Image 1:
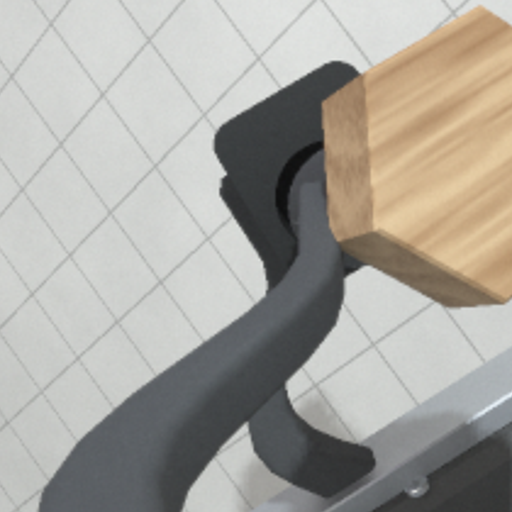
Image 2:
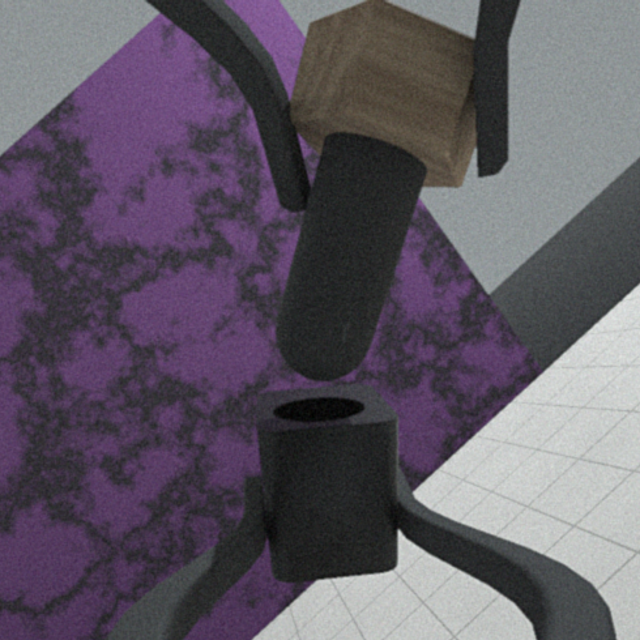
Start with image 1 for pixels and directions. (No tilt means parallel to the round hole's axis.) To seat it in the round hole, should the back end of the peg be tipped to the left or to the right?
left

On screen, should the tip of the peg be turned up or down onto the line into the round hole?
up

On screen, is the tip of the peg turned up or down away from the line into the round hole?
down

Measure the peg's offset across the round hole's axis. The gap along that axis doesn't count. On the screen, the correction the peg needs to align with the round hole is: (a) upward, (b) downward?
(a) upward

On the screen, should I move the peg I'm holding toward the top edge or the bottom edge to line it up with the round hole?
top
